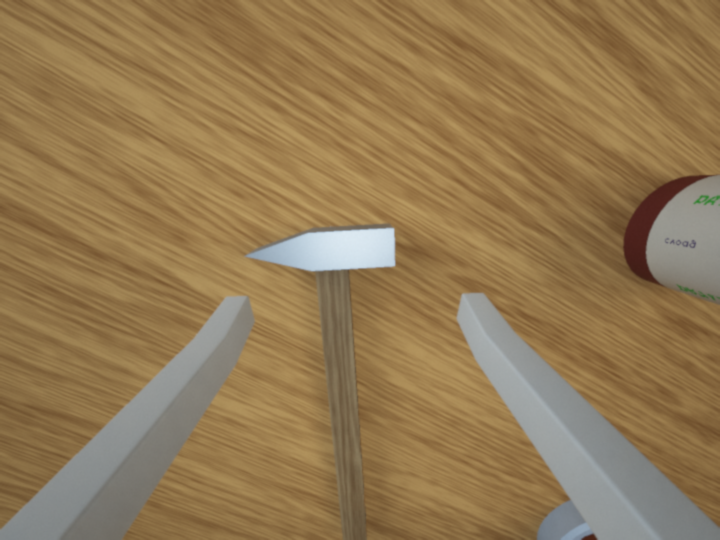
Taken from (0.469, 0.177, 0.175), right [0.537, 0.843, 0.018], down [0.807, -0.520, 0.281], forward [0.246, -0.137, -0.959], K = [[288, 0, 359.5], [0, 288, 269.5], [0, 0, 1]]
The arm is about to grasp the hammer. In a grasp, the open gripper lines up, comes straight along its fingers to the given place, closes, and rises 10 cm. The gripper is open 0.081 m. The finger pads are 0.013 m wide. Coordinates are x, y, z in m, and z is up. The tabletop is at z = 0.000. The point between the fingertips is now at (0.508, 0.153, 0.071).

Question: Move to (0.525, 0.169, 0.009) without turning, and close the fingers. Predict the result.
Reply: A finger hits the hammer on the way in.

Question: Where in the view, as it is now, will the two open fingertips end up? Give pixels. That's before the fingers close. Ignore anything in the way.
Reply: (326, 275) and (460, 273)

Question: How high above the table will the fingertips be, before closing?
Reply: 0.009 m
